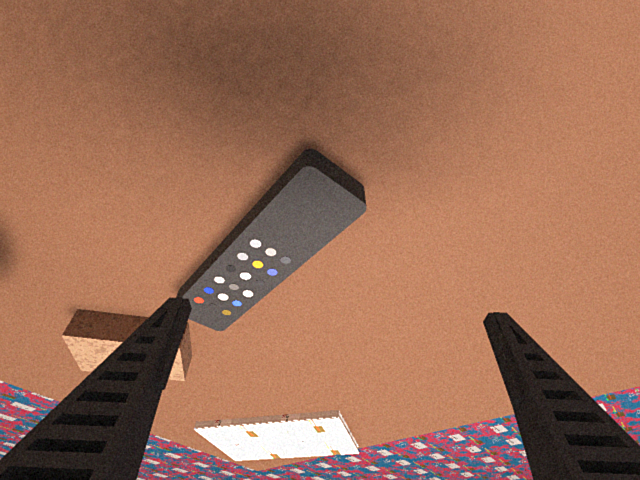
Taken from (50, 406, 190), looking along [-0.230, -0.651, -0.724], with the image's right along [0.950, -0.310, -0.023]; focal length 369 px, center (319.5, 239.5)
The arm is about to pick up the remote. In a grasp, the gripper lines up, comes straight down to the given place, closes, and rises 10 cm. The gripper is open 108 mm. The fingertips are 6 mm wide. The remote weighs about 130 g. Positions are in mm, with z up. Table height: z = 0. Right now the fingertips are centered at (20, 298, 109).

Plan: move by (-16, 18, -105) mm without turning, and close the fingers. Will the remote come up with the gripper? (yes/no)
no
